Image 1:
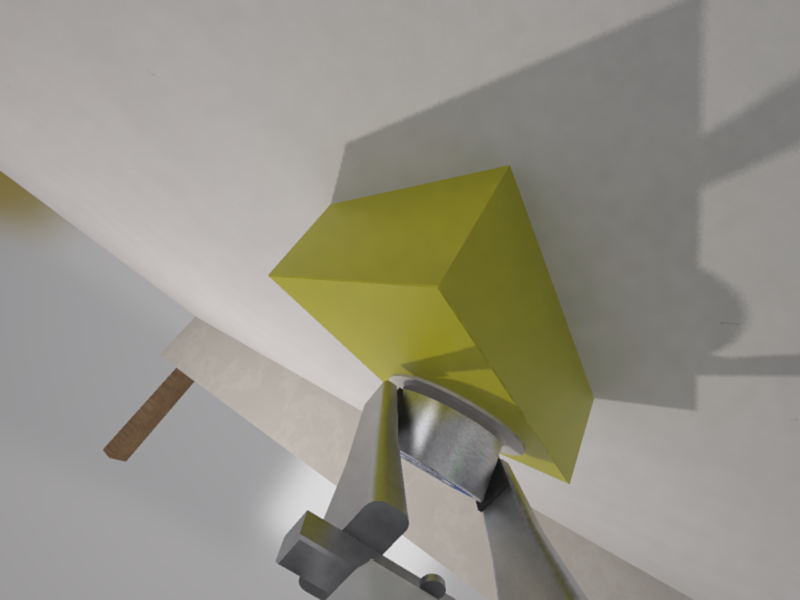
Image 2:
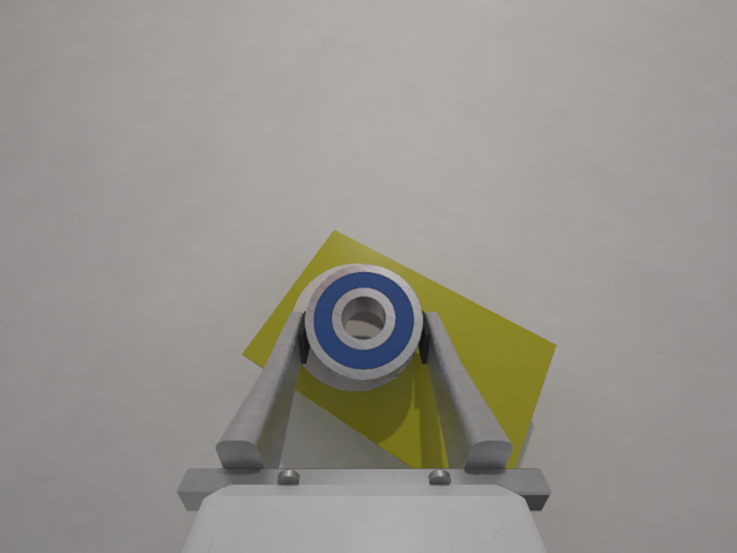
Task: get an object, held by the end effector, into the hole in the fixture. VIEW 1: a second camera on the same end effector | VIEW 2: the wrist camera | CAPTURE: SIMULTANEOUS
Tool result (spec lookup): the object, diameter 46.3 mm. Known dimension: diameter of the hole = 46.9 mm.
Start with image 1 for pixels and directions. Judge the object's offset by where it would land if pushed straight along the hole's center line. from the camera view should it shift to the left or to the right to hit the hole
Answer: to the right
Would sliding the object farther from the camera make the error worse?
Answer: No
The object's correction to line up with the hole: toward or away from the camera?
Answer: Away
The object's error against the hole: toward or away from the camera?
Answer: Toward
